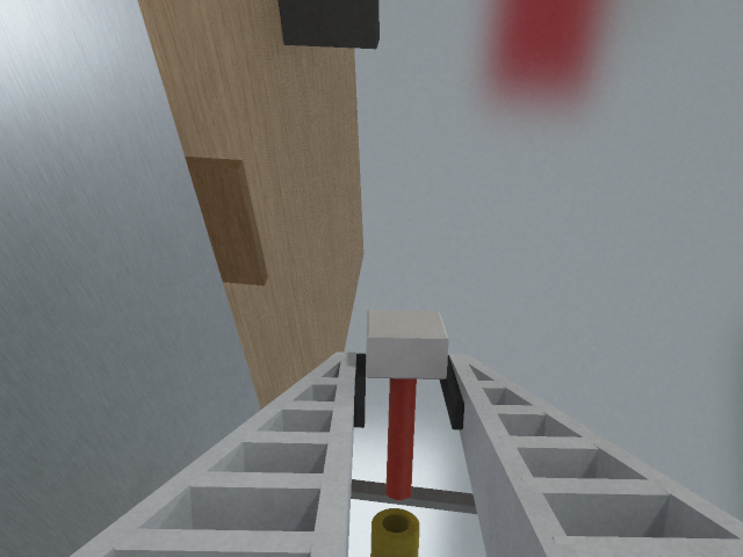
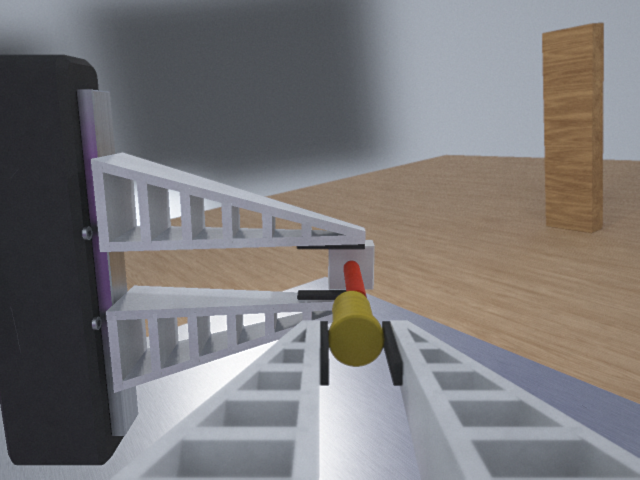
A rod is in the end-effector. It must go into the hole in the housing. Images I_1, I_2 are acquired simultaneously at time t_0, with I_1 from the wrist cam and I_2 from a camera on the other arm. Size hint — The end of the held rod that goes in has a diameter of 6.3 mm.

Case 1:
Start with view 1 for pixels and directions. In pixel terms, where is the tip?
(398, 492)

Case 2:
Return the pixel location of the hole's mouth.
(395, 522)

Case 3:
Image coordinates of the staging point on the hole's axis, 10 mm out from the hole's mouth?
(397, 486)

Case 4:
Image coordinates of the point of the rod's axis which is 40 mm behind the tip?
(404, 340)

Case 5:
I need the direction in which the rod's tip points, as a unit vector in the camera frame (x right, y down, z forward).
[-0.02, 0.97, 0.26]

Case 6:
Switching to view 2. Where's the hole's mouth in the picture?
(351, 308)

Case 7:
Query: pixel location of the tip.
(357, 299)

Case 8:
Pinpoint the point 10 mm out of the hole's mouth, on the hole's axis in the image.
(349, 297)

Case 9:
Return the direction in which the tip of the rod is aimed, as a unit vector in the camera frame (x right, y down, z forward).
[0.00, 0.23, -0.97]

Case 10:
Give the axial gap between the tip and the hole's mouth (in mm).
6.9 mm

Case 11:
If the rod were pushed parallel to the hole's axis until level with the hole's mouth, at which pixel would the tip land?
(358, 307)

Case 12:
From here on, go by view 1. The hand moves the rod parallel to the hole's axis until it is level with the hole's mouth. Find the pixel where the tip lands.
(397, 516)

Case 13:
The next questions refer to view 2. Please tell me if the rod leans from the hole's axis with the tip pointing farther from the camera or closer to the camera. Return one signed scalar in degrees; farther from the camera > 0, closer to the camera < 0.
0

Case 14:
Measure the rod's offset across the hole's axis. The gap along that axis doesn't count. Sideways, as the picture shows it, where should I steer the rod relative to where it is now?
Further left

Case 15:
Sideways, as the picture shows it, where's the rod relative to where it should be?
Too far right
